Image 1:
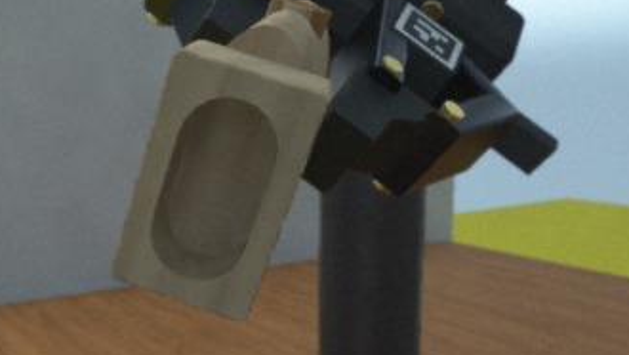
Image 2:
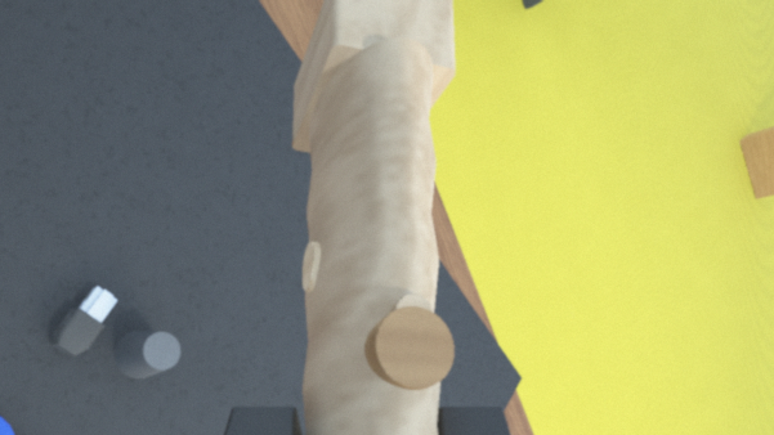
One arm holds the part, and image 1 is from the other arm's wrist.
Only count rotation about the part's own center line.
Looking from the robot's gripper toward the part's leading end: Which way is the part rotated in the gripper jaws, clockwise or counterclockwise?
Clockwise

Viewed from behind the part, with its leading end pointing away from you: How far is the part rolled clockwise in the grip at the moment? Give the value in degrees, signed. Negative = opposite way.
18

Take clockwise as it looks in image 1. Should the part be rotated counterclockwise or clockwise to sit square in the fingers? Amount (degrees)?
Clockwise, 18 degrees
